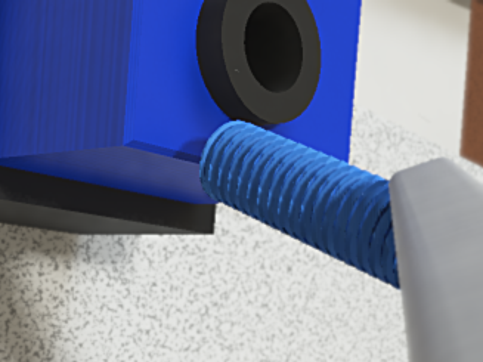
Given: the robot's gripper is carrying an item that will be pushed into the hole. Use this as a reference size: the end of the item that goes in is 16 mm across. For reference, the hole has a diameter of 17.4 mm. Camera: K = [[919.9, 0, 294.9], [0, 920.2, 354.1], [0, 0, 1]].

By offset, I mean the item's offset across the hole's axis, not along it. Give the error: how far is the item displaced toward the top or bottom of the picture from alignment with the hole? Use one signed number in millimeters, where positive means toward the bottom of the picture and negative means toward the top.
+19.7 mm
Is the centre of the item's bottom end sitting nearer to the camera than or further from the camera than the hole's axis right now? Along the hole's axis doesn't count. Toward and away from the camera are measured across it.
Nearer
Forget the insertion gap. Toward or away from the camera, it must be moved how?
Away from the camera
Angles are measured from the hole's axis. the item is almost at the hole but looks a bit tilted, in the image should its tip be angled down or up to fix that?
its tip should be angled down.
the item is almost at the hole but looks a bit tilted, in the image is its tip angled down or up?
its tip is angled up.
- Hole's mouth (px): [274, 47]
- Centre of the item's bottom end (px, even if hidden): [228, 160]
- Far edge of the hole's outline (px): [302, 45]
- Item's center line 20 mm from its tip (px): [305, 194]
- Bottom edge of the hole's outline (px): [280, 92]
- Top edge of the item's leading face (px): [232, 122]
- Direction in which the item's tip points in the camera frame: [-0.71, -0.42, 0.57]
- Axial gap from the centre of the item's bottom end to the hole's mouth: 2.6 mm
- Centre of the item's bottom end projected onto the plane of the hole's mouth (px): [219, 161]
